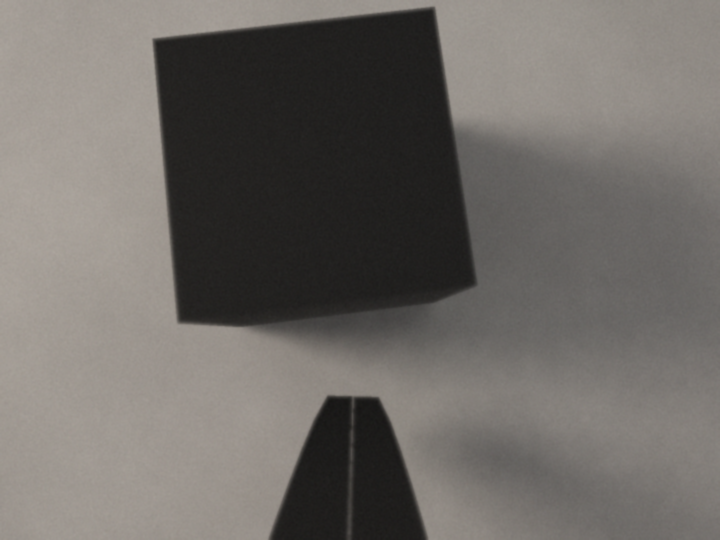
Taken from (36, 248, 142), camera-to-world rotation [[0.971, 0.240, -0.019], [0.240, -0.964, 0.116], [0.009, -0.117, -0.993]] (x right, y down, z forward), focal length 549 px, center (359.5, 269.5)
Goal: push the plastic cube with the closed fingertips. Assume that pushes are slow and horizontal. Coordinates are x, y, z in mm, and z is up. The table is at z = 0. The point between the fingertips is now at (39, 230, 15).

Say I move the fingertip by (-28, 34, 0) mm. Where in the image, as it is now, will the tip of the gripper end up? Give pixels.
(273, 242)

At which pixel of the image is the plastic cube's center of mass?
(320, 195)

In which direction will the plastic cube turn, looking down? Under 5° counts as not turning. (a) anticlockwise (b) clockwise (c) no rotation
b
